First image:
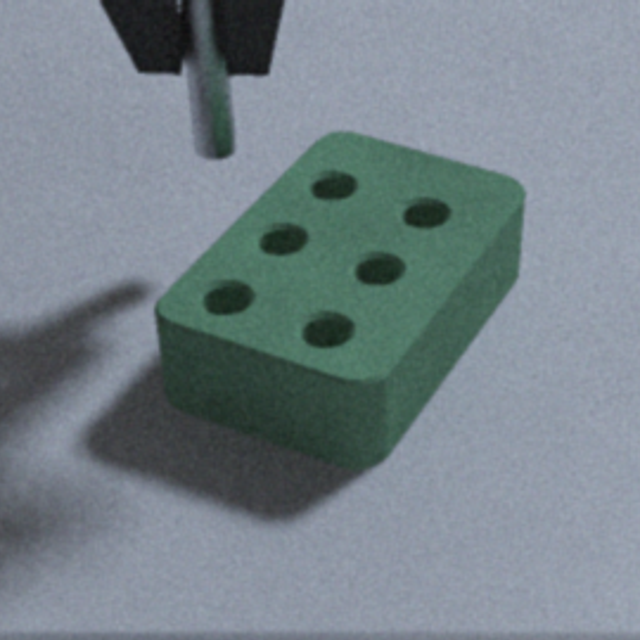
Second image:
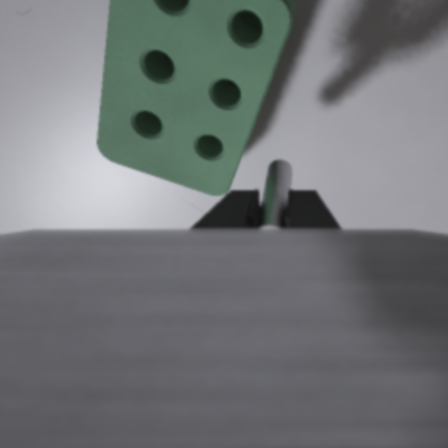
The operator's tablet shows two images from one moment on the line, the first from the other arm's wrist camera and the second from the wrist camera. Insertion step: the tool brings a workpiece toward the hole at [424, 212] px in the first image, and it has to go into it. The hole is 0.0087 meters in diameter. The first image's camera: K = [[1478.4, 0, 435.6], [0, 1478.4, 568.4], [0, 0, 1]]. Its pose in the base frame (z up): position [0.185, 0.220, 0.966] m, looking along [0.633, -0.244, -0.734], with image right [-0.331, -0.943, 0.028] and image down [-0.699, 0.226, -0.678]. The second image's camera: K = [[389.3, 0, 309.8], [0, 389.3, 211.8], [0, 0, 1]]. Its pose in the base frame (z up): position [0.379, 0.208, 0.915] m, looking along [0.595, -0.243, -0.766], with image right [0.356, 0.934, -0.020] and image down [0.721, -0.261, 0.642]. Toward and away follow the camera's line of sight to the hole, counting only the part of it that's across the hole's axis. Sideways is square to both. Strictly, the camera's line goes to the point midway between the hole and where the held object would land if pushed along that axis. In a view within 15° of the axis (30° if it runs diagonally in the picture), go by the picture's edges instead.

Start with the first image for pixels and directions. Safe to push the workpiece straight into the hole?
Not yet. Move the workpiece 40.2 mm to the right and 18.8 mm toward the viewer. Then guide it straight in.
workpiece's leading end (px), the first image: (215, 148)
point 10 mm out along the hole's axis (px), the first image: (425, 167)
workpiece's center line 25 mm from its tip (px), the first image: (204, 29)
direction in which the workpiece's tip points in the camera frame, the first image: [-0.03, 0.68, 0.73]
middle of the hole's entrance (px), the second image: (147, 124)
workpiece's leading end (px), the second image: (280, 170)
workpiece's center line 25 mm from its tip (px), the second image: (273, 218)
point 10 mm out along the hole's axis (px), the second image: (136, 140)
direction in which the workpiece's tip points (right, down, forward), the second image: [0.02, -0.64, 0.77]
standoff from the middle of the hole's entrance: 3.1 mm
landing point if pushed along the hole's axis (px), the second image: (281, 164)
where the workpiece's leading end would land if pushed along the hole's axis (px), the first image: (216, 162)
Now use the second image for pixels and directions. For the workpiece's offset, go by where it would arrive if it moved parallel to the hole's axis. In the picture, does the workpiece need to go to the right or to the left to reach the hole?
It needs to go to the left.
